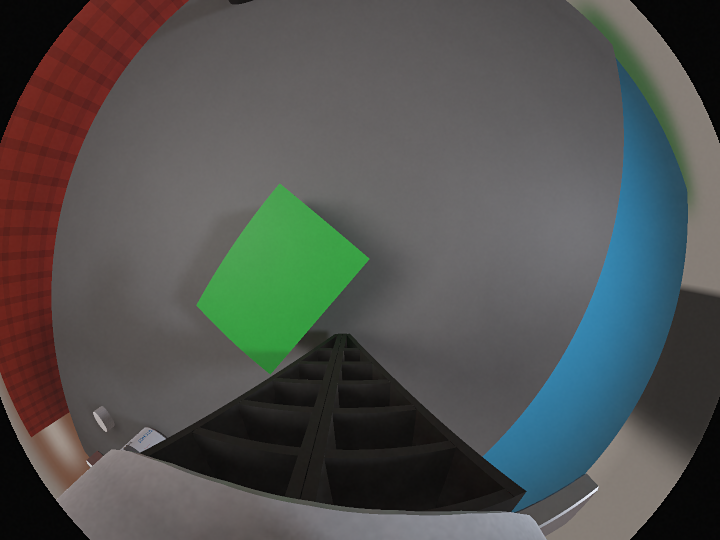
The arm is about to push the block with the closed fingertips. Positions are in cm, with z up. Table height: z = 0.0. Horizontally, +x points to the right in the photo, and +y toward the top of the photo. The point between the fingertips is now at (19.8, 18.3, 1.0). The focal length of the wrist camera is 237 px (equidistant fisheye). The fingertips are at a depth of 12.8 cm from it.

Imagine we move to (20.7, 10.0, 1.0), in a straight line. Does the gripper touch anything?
No
